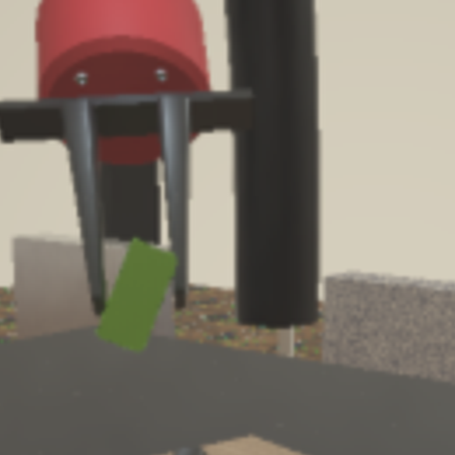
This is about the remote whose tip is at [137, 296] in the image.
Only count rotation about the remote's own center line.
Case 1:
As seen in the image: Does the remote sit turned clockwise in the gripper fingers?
Yes

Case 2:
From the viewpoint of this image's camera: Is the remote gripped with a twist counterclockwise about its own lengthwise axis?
No

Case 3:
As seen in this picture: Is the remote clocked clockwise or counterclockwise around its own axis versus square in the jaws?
Clockwise
